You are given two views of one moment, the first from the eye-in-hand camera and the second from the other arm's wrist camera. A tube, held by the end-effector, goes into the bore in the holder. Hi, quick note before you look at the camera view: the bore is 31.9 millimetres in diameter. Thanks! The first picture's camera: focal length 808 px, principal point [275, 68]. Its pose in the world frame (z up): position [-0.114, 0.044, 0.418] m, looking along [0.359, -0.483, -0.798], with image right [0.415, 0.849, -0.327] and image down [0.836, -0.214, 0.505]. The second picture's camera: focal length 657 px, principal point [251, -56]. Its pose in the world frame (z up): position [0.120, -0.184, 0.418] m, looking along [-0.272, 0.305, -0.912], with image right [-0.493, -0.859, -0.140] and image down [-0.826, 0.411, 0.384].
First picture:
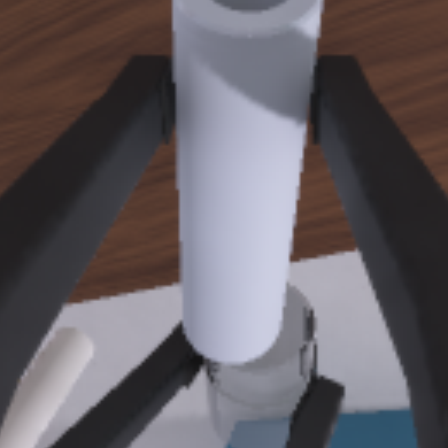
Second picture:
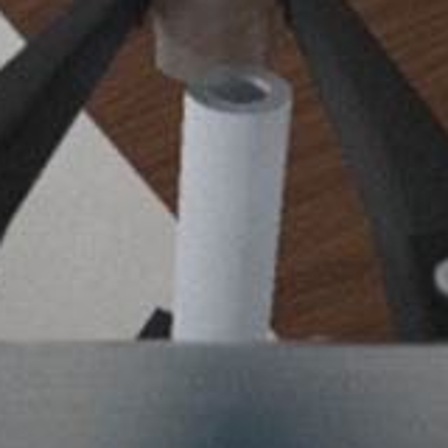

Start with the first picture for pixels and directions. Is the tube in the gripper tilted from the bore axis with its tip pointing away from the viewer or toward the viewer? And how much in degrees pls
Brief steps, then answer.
Tip at [232, 316]
50 mm back along its center line: [236, 220]
If it were straight, that would be at [227, 211]
The difference has a component of 8.8 px toward the viewer
At about 2.87 px/mm, that's 8.8 / 2.87 = 3.1 mm
Its back end leans asin(3.1 / 50) = 4° that way, so its tip points away from the viewer
=> 4° away
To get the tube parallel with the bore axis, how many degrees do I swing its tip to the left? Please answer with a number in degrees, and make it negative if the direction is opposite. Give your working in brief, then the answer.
Tip at [232, 316]
50 mm back along its center line: [236, 220]
If it were straight, that would be at [227, 211]
The difference has a component of 9.4 px to the right
At about 3.7 px/mm, that's 9.4 / 3.7 = 2.5 mm
Its back end leans asin(2.5 / 50) = 3° that way, so its tip points to the left
=> -3
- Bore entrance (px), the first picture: [260, 322]
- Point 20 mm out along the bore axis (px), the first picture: [260, 285]
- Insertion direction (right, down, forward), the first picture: [-0.01, 0.77, 0.64]
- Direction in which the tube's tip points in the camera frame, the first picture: [-0.06, 0.73, 0.68]
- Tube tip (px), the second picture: [239, 88]
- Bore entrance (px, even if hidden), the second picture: [217, 57]
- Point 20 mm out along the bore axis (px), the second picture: [218, 117]
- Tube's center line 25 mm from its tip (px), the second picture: [233, 164]
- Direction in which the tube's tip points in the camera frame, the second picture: [0.07, -0.97, -0.25]
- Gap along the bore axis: 7.0 mm
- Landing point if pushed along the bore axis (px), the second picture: [238, 66]
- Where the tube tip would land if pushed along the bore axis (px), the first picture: [232, 329]
